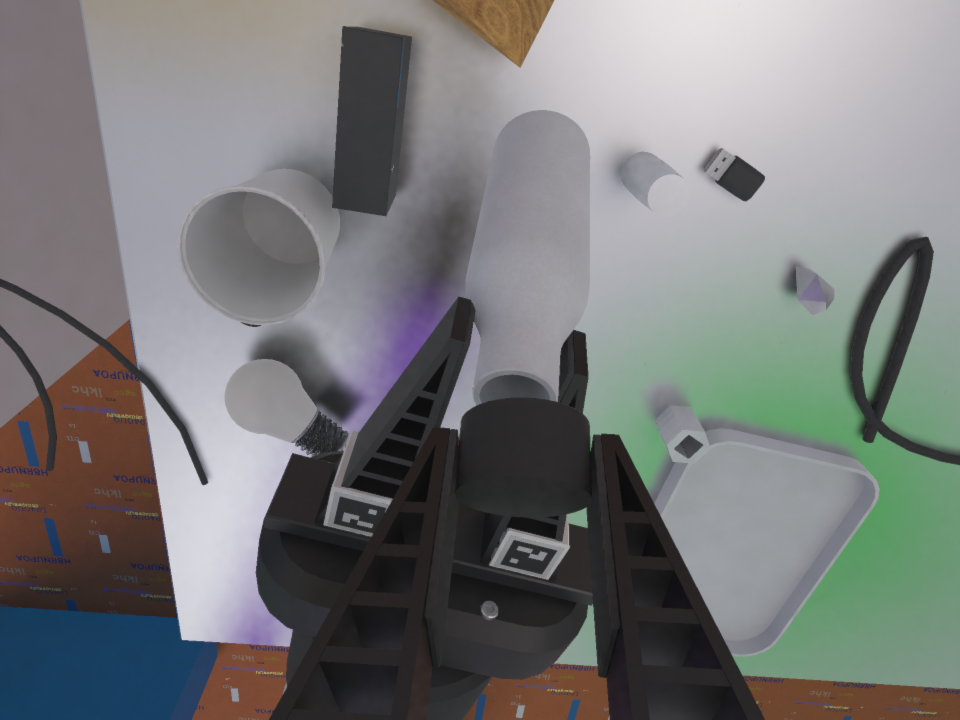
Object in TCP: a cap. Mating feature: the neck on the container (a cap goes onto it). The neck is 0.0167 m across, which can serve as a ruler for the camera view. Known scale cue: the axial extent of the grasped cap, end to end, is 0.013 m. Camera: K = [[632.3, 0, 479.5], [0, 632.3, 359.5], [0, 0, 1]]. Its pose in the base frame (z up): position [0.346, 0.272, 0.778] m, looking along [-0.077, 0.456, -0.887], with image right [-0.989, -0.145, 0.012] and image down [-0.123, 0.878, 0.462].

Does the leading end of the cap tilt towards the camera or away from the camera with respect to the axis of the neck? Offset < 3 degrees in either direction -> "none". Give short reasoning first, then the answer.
Leading end at (524, 424)
10 mm back along its center line: (523, 478)
If it were straight, that would be at (520, 471)
The difference has a component of 8.4 px away from the camera
At about 3.33 px/mm, that's 8.4 / 3.33 = 2.5 mm
Its rear end leans asin(2.5 / 10) = 14° that way, so its leading end points towards the camera
Answer: Towards
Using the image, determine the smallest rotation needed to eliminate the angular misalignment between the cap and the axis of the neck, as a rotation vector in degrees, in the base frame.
[14, 5, -3]
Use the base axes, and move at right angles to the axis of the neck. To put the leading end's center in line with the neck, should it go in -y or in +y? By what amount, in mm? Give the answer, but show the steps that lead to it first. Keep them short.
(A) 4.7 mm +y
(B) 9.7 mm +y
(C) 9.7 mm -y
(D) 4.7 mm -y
Move right ≈ -2.4 mm, along [-0.99, -0.09, 0.12]
Move away from the camera ≈ 4.8 mm, along [-0.12, 0.94, -0.32]
y: -2.4 × -0.09 + 4.8 × 0.94 = 4.7 mm
Answer: A
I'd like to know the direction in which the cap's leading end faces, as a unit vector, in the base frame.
[0.01, -0.55, -0.83]
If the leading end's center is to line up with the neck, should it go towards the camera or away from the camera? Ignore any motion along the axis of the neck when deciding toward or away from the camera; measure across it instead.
Away
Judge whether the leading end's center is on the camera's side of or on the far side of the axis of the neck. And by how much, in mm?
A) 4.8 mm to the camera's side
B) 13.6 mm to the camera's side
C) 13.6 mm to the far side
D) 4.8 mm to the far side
A
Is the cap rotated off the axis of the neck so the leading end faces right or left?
Left
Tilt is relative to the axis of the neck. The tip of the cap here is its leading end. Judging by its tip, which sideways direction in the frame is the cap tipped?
Left
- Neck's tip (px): (514, 398)
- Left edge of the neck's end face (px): (472, 394)
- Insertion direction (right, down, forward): [0.12, -0.72, 0.69]
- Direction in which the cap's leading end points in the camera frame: [0.06, -0.87, 0.48]
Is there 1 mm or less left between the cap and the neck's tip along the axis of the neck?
No
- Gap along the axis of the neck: 9.8 mm
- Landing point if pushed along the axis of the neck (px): (528, 383)
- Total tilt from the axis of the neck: 15 degrees
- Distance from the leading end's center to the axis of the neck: 5.4 mm
